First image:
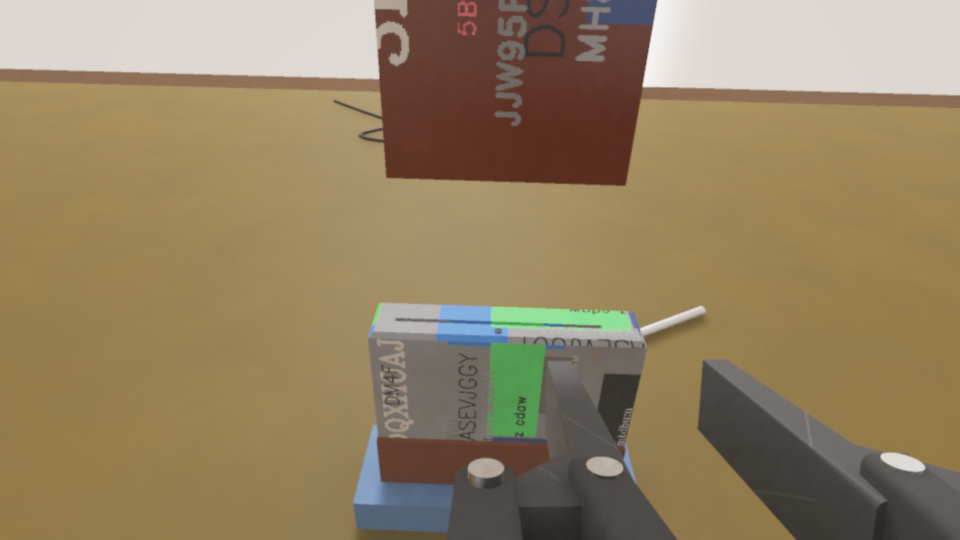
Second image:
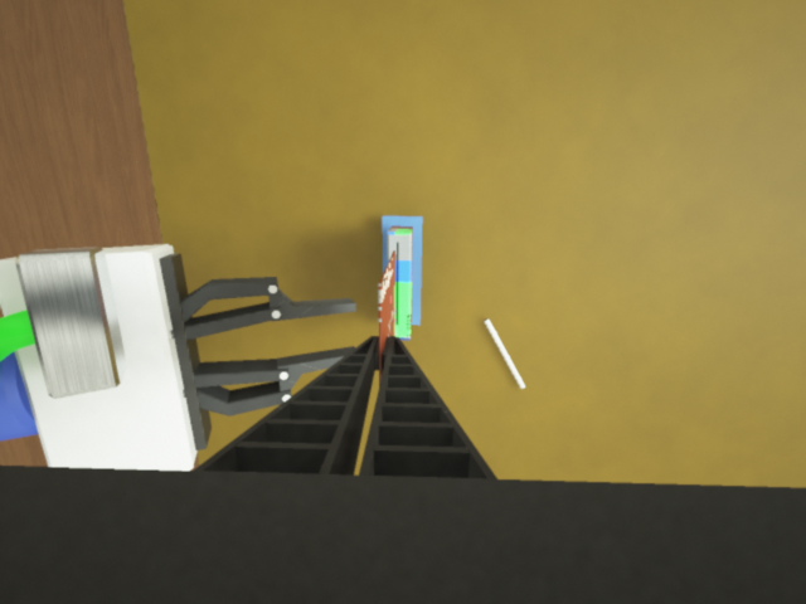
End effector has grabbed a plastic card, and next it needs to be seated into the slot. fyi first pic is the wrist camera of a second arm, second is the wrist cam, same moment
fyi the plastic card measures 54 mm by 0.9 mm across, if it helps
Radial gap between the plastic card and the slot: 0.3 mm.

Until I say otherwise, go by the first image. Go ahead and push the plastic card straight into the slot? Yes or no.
Yes. It's lined up and straight, so guide it straight in.
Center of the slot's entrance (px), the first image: (498, 323)
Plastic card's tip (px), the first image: (505, 181)
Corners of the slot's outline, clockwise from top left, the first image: (398, 317), (598, 325), (599, 328), (397, 321)
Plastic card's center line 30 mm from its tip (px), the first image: (512, 39)
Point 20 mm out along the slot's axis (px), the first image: (501, 257)
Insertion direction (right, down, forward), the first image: [-0.02, 0.86, 0.52]
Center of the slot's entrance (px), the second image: (397, 285)
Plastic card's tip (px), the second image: (394, 300)
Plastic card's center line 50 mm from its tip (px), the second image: (387, 329)
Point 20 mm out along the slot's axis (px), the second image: (395, 292)
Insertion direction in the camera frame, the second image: [0.03, -0.25, 0.97]
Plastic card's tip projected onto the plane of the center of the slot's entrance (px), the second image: (397, 285)
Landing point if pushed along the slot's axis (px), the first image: (498, 323)
